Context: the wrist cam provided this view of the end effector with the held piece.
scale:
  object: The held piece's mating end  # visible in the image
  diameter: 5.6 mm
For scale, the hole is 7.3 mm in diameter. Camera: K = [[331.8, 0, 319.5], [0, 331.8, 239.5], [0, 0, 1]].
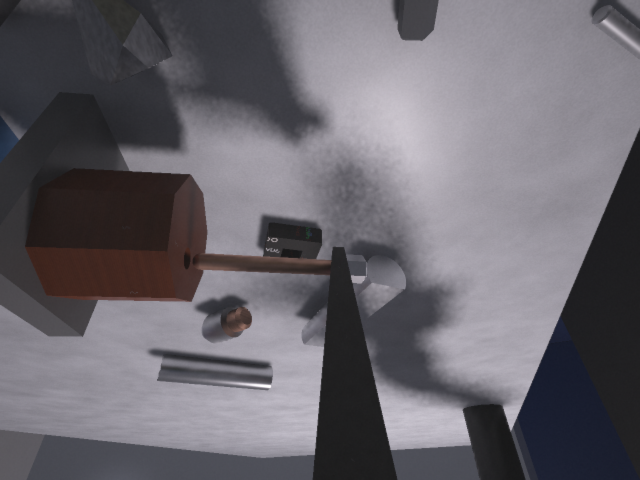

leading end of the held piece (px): (192, 260)
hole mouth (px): (187, 258)
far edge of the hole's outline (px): (190, 258)
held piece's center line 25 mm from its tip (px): (267, 264)
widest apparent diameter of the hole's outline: 22 px
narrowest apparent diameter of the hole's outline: 7 px
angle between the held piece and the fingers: 94.6 deg
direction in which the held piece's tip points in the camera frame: [-0.98, -0.07, -0.21]
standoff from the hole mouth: 1 mm
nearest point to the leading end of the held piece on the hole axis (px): (191, 258)
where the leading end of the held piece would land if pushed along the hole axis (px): (188, 260)
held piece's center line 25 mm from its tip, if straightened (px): (267, 263)
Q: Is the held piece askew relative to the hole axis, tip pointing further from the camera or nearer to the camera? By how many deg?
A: nearer, 7.0 deg
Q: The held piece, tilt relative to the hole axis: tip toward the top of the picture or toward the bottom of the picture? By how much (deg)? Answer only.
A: up, 1.2 deg
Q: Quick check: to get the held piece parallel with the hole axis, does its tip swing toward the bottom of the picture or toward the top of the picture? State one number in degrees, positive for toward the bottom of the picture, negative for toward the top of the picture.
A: 1.2
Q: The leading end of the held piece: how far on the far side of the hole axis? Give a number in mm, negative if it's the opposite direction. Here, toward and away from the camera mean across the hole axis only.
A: 1
